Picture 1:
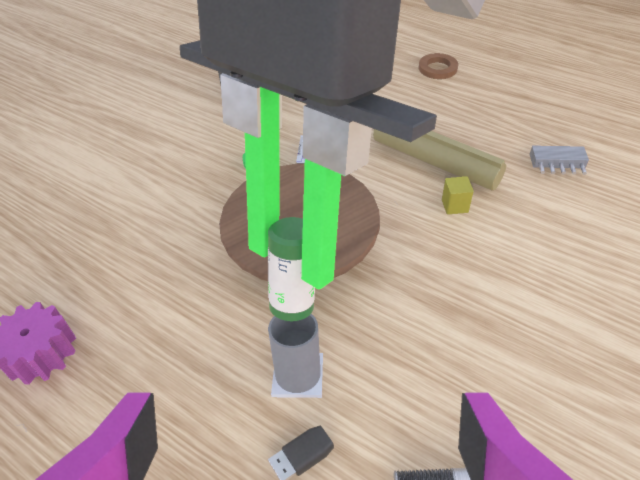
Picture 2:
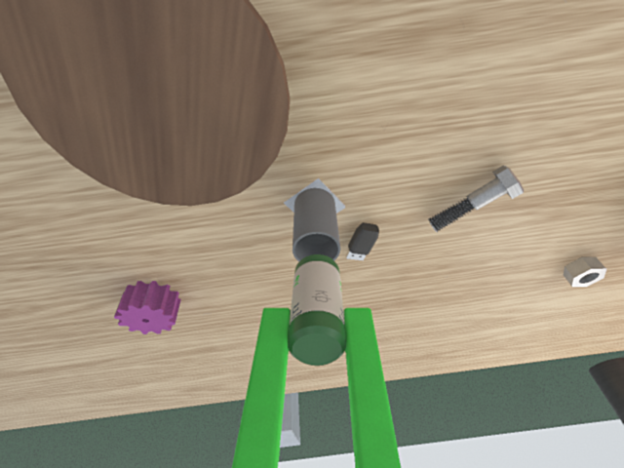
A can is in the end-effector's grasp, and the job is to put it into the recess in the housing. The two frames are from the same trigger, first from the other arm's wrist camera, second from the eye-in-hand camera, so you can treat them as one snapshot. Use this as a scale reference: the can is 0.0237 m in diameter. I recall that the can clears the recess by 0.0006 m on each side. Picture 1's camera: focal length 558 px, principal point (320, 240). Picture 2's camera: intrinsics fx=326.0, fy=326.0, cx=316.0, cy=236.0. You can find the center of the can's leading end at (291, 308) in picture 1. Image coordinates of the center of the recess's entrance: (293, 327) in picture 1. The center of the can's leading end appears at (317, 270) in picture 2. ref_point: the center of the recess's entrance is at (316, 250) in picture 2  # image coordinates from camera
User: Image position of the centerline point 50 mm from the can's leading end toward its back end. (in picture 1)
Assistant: (292, 229)

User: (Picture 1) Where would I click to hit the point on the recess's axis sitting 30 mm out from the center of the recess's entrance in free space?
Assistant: (289, 290)

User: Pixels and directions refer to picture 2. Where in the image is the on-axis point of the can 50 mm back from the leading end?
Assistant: (316, 348)

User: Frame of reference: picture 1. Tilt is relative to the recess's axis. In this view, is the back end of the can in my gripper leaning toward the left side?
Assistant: No

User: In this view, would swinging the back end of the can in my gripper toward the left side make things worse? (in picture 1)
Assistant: No

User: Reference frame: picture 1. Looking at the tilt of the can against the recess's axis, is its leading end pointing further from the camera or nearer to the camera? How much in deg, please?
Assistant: Nearer, 7°

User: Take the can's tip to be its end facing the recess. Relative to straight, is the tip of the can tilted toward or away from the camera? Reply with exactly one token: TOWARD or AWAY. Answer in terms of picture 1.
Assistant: TOWARD

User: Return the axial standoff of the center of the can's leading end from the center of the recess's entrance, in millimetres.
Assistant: 15.7 mm

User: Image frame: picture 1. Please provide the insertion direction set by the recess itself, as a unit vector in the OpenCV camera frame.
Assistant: [0.03, 0.73, 0.68]

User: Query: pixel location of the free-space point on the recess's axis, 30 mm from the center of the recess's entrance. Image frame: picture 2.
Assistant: (318, 291)

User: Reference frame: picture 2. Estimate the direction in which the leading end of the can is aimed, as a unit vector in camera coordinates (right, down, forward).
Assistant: [0.00, -0.54, 0.84]

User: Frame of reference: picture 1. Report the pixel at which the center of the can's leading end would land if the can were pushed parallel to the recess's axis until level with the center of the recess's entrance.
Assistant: (293, 327)

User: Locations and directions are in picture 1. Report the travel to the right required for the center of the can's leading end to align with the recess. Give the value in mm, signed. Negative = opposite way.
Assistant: -0.1

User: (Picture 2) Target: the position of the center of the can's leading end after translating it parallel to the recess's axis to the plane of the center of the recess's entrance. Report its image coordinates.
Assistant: (316, 250)

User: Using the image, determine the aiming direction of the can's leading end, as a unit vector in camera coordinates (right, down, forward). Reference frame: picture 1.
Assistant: [-0.04, 0.82, 0.57]

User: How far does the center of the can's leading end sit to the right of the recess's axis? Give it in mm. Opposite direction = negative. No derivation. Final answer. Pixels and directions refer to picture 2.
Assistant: 0.0

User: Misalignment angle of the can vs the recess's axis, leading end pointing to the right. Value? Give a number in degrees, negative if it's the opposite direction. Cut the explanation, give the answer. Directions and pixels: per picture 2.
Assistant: +1
